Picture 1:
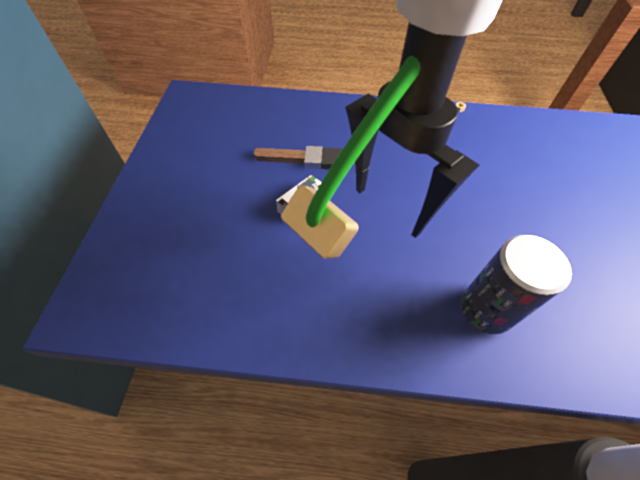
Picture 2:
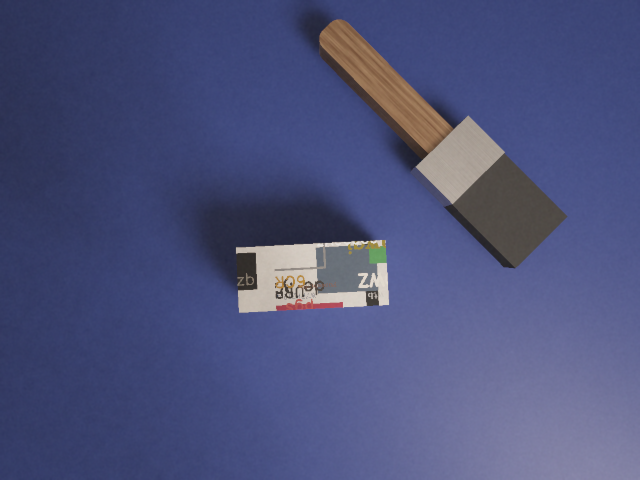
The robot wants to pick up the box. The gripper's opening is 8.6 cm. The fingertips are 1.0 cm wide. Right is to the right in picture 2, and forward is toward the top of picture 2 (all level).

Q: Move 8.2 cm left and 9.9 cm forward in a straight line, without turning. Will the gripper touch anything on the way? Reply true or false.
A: false
